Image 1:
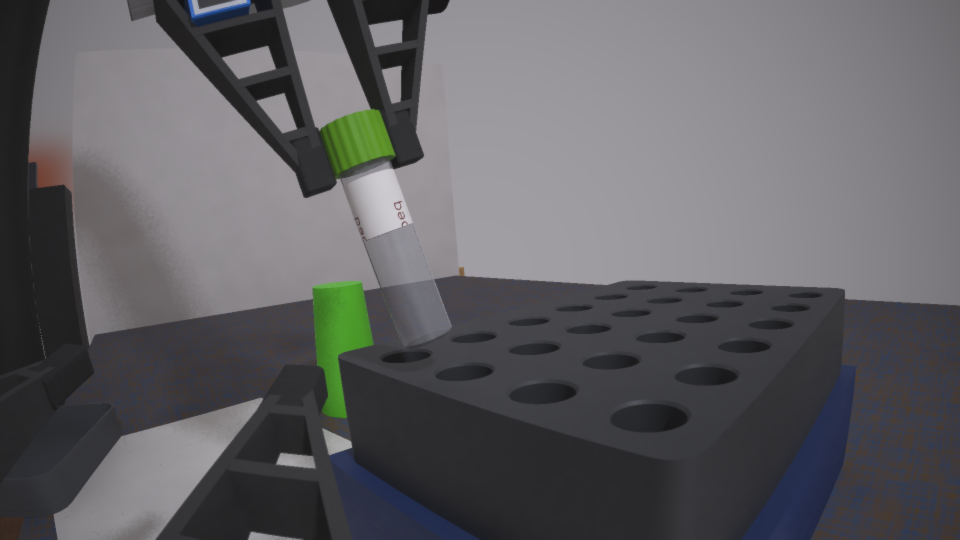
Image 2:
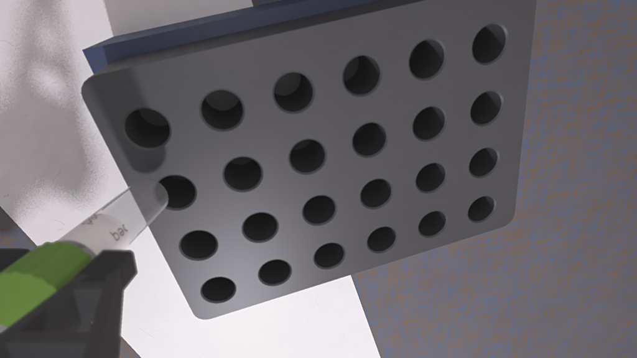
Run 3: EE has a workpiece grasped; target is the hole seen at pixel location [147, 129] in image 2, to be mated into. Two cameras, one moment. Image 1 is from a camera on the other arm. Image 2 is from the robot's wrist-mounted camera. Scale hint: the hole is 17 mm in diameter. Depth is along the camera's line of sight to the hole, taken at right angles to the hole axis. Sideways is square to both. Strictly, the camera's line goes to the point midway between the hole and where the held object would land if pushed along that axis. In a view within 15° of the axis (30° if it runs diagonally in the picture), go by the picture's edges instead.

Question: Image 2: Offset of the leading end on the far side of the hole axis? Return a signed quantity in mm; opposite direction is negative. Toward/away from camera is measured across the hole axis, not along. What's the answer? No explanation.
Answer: 22.5

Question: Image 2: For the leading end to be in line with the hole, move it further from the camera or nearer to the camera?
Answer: nearer

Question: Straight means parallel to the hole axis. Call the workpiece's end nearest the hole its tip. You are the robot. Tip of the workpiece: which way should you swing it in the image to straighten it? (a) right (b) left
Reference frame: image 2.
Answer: b

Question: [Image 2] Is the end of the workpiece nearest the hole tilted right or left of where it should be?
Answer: right

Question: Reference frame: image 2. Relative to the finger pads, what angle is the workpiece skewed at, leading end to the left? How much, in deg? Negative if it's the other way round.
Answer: 0
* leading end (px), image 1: [428, 338]
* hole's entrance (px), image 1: [405, 355]
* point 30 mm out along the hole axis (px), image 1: [396, 268]
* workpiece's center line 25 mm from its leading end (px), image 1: [397, 259]
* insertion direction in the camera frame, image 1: [0.08, 0.99, 0.10]
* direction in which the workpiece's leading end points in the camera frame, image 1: [0.34, 0.93, 0.12]
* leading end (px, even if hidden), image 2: [150, 195]
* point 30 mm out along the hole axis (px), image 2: [131, 158]
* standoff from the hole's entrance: 10.5 mm
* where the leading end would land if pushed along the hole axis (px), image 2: [154, 183]
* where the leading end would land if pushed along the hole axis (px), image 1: [431, 372]
